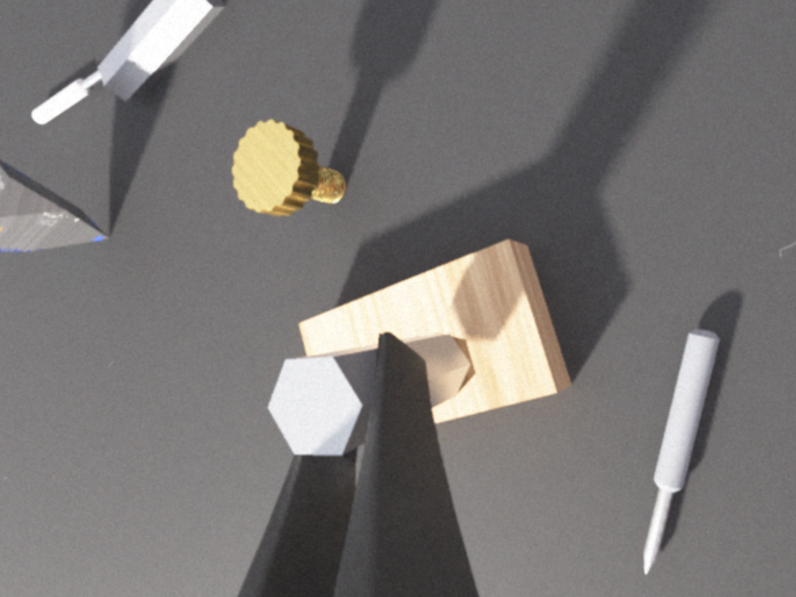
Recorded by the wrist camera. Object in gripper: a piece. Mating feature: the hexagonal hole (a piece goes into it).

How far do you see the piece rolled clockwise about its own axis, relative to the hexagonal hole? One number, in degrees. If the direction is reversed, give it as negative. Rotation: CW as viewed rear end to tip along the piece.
-17
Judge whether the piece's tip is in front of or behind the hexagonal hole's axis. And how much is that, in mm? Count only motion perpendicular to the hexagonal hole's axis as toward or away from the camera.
2.5 mm in front
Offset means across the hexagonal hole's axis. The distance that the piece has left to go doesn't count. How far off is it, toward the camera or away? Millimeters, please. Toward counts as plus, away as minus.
+2.5 mm
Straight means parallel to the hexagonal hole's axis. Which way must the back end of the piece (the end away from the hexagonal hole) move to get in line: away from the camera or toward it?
Away from the camera
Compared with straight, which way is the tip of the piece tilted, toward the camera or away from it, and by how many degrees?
Away from the camera, 5°
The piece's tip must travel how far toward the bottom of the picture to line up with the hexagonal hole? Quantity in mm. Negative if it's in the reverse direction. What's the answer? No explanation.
0.1
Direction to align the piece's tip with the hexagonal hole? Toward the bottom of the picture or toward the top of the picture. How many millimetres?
0.1 mm down
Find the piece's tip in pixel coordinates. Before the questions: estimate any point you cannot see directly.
(436, 365)
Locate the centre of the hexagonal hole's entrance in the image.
(444, 364)
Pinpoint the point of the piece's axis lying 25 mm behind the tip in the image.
(409, 374)
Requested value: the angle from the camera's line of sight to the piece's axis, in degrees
22
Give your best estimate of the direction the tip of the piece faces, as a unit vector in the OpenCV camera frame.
[0.41, -0.05, 0.91]
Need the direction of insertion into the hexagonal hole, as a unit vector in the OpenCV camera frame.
[0.50, -0.02, 0.87]
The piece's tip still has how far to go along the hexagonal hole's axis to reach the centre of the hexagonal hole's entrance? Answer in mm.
12.7 mm
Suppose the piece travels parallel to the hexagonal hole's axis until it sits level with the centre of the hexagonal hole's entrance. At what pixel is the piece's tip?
(450, 363)
